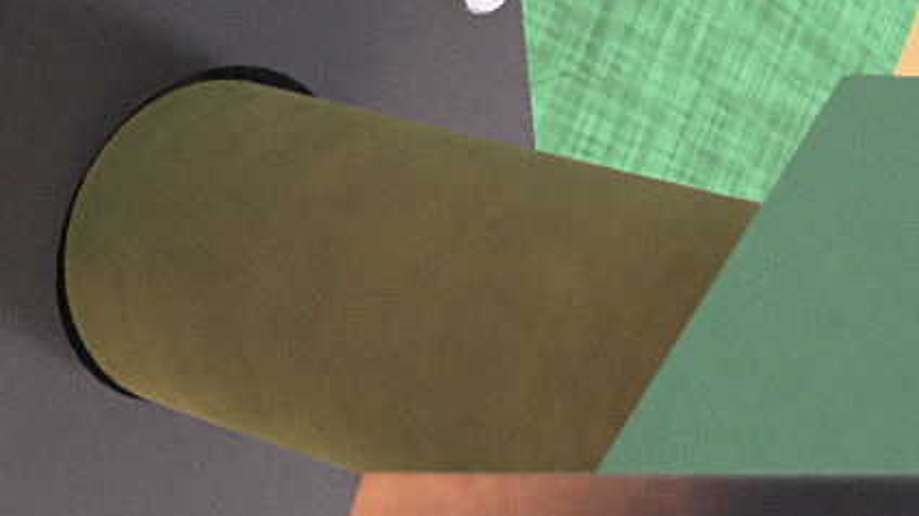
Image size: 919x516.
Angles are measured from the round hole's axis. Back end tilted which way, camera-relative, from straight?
Toward the camera.
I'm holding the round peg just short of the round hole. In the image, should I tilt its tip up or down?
Up
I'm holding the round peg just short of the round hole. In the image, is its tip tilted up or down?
Down
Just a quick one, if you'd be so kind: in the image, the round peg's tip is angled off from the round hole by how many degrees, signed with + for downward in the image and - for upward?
+6°
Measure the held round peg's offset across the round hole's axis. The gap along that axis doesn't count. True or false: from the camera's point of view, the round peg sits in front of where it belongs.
True
